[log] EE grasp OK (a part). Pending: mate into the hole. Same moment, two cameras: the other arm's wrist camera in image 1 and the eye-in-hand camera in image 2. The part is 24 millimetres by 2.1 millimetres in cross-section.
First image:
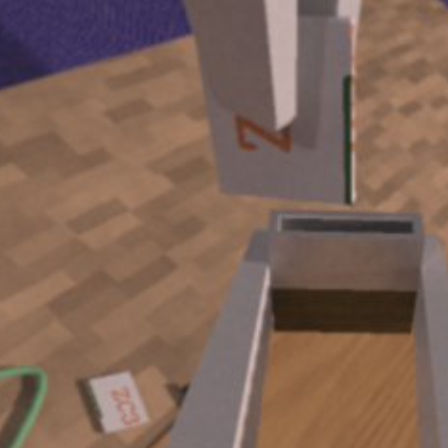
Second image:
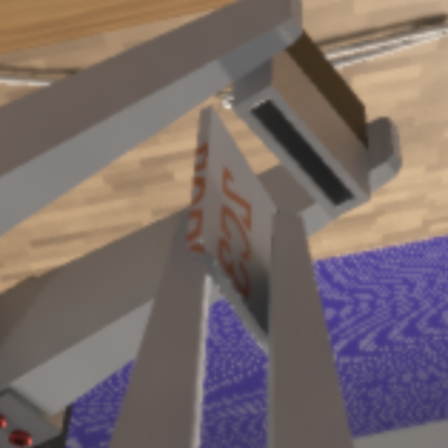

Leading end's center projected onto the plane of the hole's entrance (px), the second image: [244, 126]
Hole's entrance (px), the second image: [304, 156]
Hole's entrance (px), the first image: [346, 224]
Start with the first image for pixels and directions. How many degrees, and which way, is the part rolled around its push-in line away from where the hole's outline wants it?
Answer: 10° clockwise.
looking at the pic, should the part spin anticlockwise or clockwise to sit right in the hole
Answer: anticlockwise
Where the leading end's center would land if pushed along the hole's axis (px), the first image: [288, 237]
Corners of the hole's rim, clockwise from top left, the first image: [280, 216], [412, 219], [413, 232], [278, 229]
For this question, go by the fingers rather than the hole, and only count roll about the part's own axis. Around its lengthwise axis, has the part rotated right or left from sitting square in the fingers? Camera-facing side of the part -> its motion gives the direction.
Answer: Right
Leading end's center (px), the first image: [287, 196]
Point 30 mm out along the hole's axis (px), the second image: [303, 284]
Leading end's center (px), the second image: [242, 164]
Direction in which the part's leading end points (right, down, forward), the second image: [0.01, -0.69, 0.72]
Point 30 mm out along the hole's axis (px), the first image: [352, 80]
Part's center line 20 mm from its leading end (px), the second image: [238, 246]
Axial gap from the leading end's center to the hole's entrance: 10 mm
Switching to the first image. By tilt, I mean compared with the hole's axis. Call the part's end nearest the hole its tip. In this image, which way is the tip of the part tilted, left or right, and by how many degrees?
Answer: Right, 2 degrees
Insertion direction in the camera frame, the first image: [-0.04, 0.69, 0.73]
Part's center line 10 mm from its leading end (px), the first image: [283, 147]
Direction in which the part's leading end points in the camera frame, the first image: [0.00, 0.73, 0.69]
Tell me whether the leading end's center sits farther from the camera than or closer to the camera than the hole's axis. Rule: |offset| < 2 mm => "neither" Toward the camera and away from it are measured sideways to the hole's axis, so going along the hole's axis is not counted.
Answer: Closer
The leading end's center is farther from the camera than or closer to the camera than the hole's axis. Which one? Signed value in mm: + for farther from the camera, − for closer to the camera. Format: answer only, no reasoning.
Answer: -4
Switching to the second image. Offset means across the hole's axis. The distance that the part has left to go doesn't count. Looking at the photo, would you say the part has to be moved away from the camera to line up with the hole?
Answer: Yes
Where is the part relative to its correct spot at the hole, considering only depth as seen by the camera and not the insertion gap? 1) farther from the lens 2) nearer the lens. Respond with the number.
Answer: 2
